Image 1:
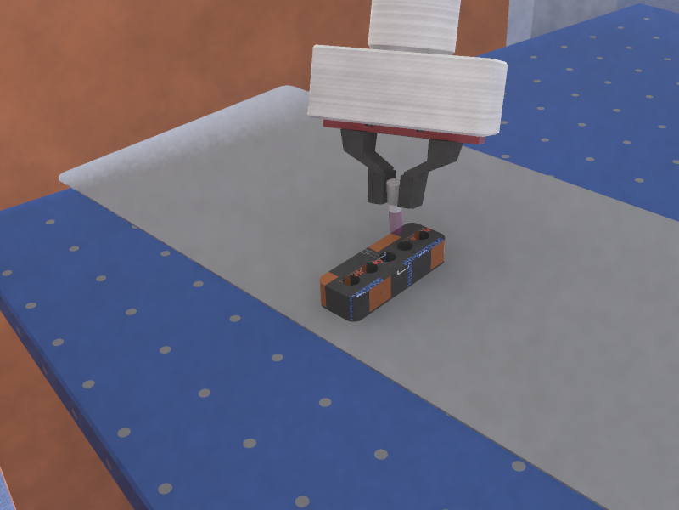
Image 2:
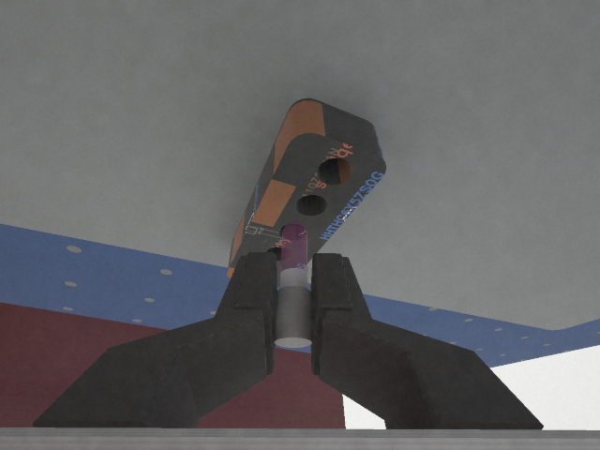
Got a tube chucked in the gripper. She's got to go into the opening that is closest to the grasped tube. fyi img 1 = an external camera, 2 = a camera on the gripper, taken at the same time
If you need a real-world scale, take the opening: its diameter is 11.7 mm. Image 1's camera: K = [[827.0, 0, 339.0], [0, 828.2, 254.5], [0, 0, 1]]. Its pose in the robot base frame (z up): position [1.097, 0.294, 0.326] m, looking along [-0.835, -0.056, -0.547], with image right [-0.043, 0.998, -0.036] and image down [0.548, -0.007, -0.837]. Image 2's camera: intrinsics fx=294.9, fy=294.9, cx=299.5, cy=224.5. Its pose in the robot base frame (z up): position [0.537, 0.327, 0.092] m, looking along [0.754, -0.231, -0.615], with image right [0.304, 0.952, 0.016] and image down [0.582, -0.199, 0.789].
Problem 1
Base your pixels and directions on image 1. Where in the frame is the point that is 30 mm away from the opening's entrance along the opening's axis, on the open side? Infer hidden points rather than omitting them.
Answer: (405,207)
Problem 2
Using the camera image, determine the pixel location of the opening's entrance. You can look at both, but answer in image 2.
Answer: (311,205)
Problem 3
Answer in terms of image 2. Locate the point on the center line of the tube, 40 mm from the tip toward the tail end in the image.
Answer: (293,341)
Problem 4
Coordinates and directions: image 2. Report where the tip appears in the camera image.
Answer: (295,224)
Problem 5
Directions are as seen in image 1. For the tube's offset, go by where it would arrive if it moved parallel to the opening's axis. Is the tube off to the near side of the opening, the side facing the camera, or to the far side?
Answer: far
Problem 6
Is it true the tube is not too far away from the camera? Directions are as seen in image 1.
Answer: No
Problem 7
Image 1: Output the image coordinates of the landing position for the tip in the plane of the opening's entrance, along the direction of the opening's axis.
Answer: (395,244)
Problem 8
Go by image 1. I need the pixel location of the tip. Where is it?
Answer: (395,234)
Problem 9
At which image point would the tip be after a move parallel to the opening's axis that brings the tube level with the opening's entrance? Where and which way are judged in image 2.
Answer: (294,206)
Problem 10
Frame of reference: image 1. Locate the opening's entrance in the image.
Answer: (404,245)
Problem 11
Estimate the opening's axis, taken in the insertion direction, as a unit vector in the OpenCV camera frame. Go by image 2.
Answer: [-0.02, -0.79, 0.61]
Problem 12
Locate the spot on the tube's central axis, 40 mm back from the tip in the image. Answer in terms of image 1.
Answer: (394,182)
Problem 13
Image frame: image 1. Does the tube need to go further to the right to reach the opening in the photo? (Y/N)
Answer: Y
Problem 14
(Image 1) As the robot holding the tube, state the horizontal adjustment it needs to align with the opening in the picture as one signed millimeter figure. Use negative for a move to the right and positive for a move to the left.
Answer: -6.0 mm
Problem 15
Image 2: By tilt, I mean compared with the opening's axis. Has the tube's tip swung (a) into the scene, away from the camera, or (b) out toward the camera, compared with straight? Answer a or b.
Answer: b
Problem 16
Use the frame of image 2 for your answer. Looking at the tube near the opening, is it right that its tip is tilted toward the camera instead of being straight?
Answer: Yes
